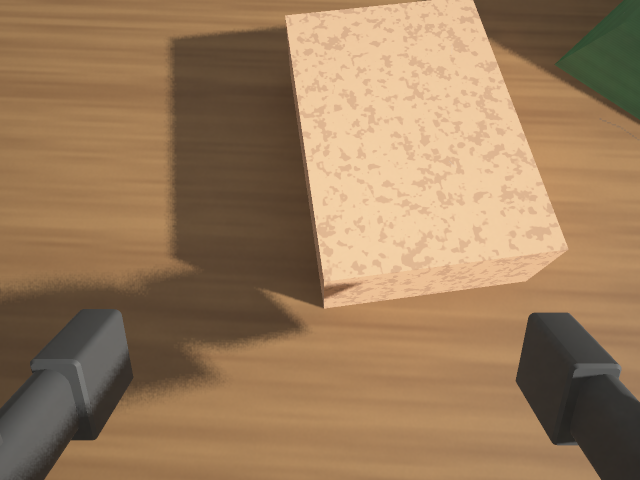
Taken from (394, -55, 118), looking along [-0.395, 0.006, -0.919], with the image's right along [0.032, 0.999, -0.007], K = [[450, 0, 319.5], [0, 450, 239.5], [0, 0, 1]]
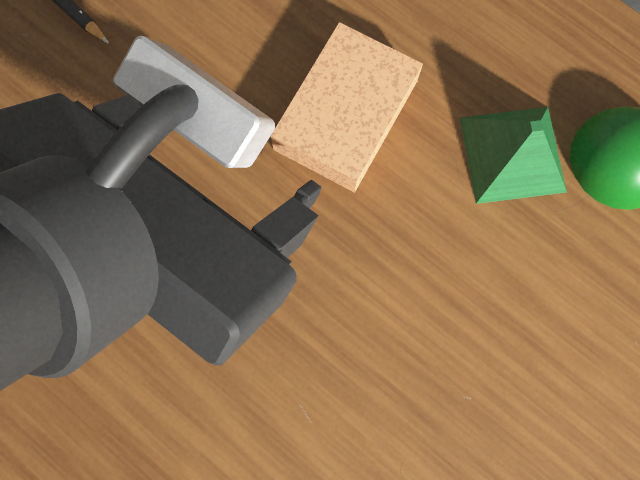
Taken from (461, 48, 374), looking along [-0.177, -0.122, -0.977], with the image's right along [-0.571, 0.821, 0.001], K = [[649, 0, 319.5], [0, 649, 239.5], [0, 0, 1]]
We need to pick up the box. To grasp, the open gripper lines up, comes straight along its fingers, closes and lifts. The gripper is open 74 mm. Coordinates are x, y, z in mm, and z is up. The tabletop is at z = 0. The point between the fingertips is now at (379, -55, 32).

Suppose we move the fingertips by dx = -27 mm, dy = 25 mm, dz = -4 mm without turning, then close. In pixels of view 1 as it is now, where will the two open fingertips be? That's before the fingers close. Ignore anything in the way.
(264, 221) and (600, 223)

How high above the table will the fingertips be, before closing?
28 mm

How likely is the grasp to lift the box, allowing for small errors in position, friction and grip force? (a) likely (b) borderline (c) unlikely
b

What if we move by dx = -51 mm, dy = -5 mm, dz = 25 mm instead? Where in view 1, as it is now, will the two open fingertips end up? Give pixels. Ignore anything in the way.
(84, 40) and (486, 41)

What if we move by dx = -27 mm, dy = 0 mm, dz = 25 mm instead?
(90, 151) and (547, 153)

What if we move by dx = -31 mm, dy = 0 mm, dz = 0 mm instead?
(148, 198) and (490, 200)

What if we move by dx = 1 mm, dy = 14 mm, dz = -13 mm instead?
(219, 357) and (563, 360)

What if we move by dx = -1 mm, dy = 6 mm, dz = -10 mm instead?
(174, 350) and (526, 353)

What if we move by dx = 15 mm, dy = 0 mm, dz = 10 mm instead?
(90, 433) and (566, 438)
